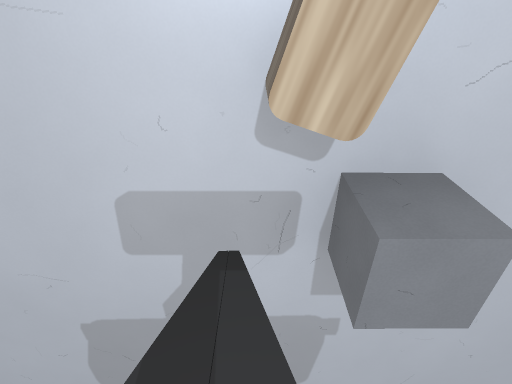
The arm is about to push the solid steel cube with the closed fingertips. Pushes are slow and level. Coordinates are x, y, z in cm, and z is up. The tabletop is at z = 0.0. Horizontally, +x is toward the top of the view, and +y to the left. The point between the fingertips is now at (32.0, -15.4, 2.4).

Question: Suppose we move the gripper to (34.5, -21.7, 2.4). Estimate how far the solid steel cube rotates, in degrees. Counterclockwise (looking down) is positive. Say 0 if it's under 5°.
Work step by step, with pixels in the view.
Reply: The push goes from (230, 265) to (432, 204).
In the view, it goes mostly right.
The center of mass is at (400, 245). Projected to the push's height, it's at (406, 254).
The push's line passes above the center of mass.
Pushing right, above the center of mass, turns it clockwise.
Answer: -38
